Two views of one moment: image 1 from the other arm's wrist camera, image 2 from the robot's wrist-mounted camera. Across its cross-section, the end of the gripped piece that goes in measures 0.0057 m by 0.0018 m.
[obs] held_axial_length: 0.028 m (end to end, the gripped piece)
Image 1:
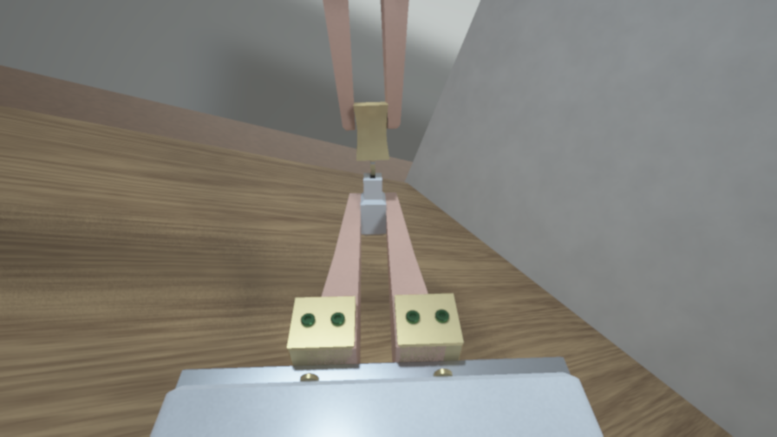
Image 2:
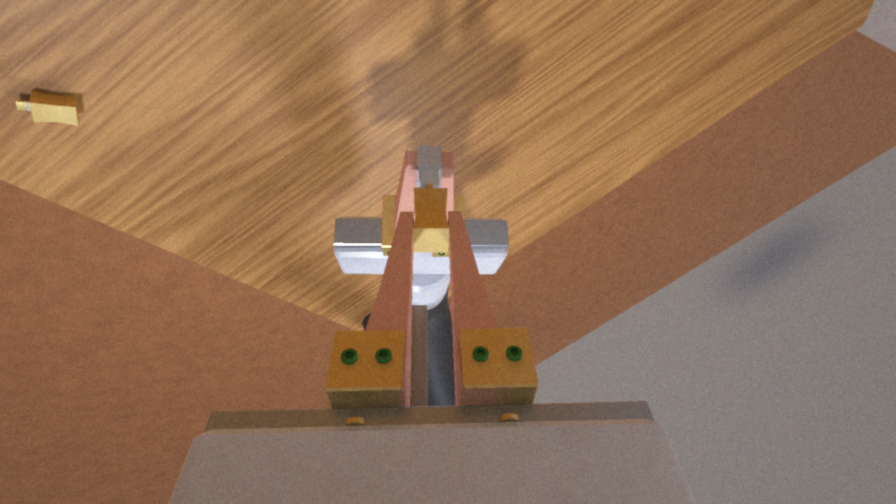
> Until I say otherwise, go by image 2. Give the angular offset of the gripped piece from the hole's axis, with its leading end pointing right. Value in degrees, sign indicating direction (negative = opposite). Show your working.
Leading end at [430, 188]
20 mm back along its center line: [430, 224]
If it were straight, that would be at [431, 225]
The difference has a component of 0.9 px left
At about 2.64 px/mm, that's 0.9 / 2.64 = 0.3 mm
Its back end leans asin(0.3 / 20) = 1° that way, so its leading end points right
Answer: +1
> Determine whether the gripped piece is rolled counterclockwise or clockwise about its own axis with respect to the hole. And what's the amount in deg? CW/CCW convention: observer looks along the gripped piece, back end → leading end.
2° counterclockwise
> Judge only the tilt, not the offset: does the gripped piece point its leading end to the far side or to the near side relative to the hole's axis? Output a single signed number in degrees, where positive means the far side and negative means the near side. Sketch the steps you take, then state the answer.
If it were straight, the gripped piece would be seen about 44° from end-on
It's seen about 43° from end-on
Its back end leans 44 - 43 = 1° to the near side, so its leading end points to the far side
Answer: +1
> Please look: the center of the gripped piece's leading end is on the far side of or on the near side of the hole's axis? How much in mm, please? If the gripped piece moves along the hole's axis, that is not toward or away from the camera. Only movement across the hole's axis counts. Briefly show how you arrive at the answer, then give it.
Image 2: leading end at [430, 188], hole at [429, 194]
Image 1: leading end at [373, 173], hole at [372, 176]
Let g be the gap along the axis, d the offset away from image 2's camera, and s the offset to the right in image 2
s ≈ 0.4 mm
In image 2 it looks -2.6 mm out along the axis: 0.71 g + 0.7 d = -2.6
In image 1 it looks 1.2 mm out along the axis: 0.96 g - 0.27 d + 0.02 s = 1.2
Solving: g = 0.2 mm, d = -3.9 mm
Answer: 3.9 mm to the near side
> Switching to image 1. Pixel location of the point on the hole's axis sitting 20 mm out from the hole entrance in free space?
[371, 126]
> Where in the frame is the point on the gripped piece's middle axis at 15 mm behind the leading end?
[371, 137]
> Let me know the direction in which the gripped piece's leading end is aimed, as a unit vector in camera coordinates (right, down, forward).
[0.02, 0.93, 0.36]
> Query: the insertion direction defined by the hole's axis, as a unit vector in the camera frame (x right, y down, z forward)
[0.00, 0.93, 0.37]
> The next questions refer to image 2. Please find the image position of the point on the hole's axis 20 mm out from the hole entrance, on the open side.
[430, 231]
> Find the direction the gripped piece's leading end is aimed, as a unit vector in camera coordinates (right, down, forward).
[-0.03, -0.78, 0.62]
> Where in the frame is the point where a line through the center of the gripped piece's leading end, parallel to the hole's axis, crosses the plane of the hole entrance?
[430, 187]
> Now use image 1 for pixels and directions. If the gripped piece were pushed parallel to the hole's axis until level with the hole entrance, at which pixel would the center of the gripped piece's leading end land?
[373, 173]
